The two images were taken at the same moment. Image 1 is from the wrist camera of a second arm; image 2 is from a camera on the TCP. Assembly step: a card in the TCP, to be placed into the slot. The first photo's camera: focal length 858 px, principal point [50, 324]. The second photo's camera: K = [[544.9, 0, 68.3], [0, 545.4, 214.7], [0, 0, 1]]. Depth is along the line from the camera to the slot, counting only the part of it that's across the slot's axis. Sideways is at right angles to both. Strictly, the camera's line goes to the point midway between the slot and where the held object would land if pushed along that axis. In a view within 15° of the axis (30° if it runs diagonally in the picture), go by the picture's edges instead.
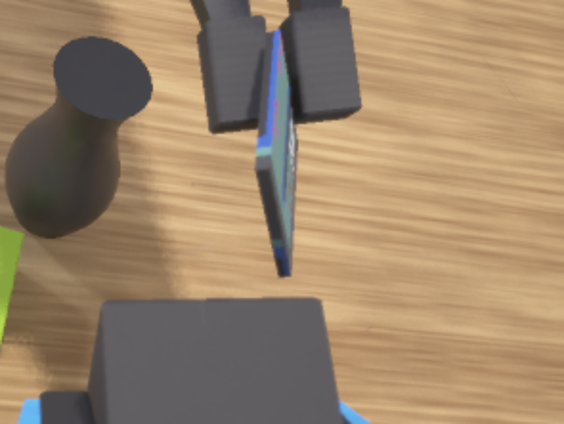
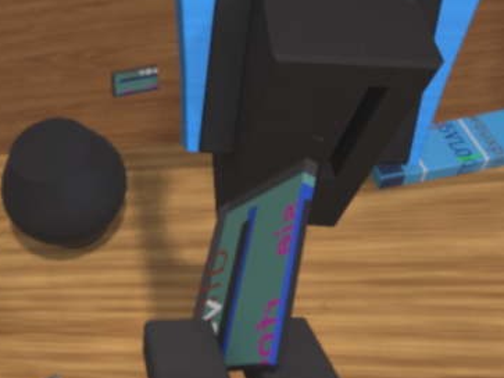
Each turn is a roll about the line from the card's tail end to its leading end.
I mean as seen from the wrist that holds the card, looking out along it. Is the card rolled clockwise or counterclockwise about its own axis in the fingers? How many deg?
clockwise, 19 degrees

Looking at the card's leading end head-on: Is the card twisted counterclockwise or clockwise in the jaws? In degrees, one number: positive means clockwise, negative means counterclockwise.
-19

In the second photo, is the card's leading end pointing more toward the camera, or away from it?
away

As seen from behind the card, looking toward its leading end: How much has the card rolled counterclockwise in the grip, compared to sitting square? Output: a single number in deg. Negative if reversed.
-19
